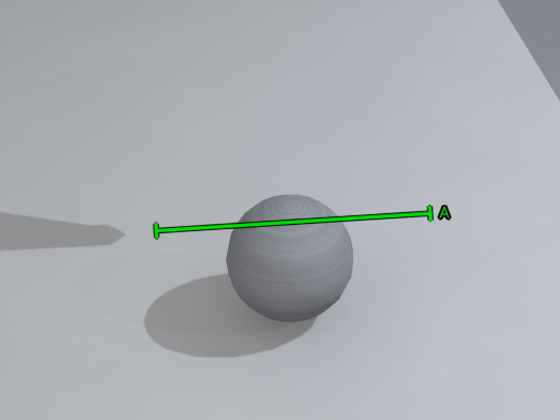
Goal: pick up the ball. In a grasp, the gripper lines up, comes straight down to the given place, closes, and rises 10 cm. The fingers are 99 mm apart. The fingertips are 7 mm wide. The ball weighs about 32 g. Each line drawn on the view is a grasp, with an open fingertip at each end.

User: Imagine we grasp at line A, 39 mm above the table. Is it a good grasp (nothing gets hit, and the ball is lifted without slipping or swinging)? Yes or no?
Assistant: No
